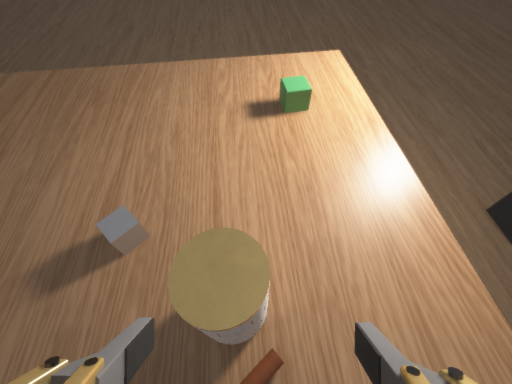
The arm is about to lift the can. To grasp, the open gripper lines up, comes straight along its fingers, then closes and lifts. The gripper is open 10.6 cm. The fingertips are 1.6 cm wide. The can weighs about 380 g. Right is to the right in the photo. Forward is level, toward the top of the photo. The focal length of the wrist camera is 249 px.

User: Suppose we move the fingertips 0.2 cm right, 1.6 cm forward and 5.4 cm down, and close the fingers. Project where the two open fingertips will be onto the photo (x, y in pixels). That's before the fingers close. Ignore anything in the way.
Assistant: (187, 316) and (330, 319)

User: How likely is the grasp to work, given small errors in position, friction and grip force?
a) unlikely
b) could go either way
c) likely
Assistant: a

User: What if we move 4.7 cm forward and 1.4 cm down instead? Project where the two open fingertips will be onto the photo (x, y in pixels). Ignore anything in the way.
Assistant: (177, 257) and (332, 259)

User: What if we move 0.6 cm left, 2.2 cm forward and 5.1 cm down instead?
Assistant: (177, 306) and (319, 309)

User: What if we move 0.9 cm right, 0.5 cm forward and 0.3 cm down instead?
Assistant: (174, 323) and (368, 327)
